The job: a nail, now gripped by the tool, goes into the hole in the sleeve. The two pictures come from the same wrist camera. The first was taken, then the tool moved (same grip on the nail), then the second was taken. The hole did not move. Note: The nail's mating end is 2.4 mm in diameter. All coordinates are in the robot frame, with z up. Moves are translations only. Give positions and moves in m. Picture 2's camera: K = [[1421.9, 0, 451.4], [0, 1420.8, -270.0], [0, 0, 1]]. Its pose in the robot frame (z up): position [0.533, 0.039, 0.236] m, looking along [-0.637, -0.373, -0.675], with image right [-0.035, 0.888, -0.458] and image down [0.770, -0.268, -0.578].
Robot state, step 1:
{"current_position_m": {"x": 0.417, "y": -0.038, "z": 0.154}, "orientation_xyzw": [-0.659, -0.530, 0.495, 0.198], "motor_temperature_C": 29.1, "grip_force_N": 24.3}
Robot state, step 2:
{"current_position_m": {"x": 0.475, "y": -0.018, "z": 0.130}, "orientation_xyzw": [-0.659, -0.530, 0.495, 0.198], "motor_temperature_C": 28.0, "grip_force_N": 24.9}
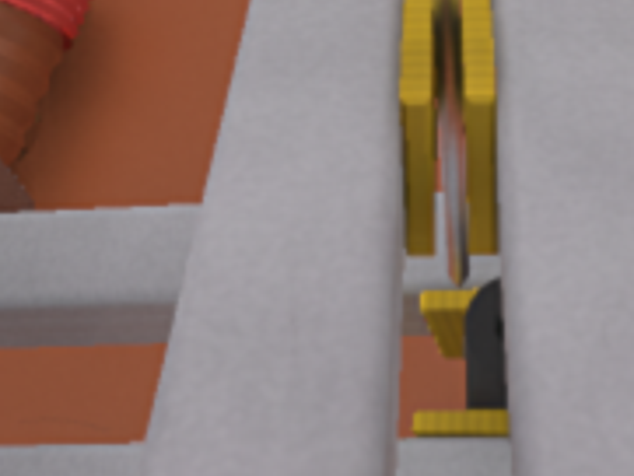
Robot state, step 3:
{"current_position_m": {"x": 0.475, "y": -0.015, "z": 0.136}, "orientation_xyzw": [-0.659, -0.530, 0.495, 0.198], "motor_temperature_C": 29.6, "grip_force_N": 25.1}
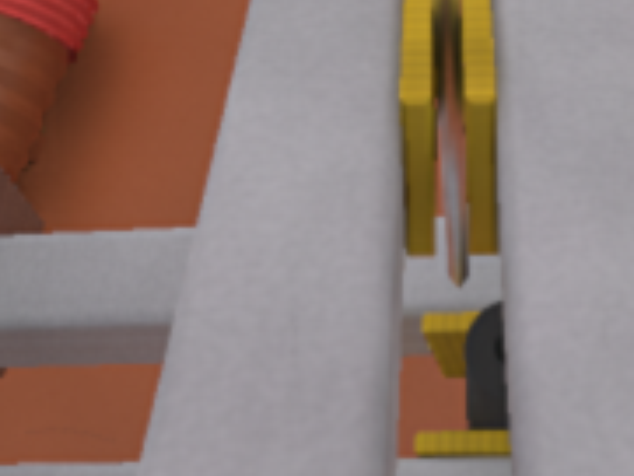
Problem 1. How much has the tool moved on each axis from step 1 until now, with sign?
{"x": 0.058, "y": 0.023, "z": -0.018}
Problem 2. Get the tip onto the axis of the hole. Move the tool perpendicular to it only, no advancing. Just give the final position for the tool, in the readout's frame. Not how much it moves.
{"x": 0.475, "y": -0.010, "z": 0.133}
